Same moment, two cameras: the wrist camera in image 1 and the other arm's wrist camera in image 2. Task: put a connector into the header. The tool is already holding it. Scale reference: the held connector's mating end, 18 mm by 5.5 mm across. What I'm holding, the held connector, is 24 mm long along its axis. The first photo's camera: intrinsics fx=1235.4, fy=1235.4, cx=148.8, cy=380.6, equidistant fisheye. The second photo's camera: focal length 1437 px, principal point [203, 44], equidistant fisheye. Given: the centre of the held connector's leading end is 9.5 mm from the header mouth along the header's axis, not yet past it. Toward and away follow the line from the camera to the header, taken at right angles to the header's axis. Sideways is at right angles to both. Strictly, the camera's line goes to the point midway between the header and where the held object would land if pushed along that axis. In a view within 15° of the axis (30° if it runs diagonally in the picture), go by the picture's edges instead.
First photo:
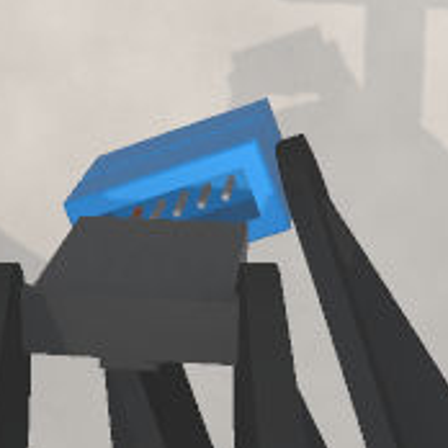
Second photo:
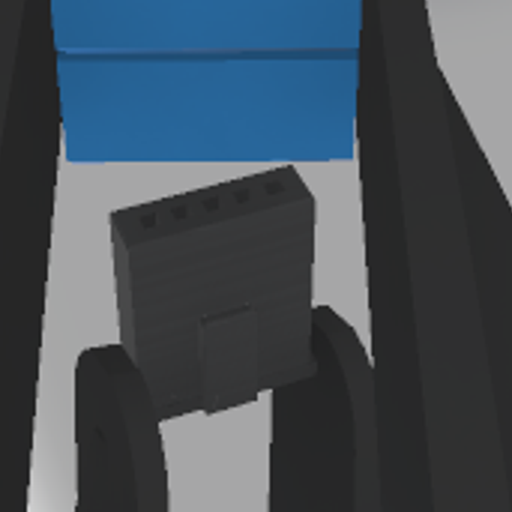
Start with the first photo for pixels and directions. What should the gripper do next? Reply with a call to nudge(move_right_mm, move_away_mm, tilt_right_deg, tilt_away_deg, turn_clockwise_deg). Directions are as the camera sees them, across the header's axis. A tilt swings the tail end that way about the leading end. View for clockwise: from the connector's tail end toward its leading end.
nudge(0.0, 0.0, 0, 0, -21)

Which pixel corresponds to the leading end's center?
[163, 242]

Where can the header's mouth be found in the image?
[175, 217]

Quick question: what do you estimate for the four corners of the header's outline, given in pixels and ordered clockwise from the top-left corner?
[90, 218], [242, 166], [261, 216], [110, 266]

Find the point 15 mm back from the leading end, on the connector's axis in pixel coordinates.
[143, 291]

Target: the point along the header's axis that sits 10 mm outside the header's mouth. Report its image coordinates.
[163, 244]

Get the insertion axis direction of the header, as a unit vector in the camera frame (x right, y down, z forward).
[0.14, -0.41, 0.90]

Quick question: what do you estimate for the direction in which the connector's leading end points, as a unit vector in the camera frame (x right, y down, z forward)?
[0.14, -0.41, 0.90]

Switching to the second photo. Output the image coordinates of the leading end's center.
[212, 204]

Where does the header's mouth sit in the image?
[210, 122]

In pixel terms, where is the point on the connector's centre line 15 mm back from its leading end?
[215, 318]

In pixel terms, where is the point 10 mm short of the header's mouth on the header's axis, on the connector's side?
[212, 208]

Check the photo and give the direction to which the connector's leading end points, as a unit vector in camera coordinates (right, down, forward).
[-0.02, -0.81, -0.58]

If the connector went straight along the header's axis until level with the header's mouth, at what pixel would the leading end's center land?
[210, 122]

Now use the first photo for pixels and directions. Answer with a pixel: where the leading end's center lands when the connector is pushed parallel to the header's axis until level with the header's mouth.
[174, 217]
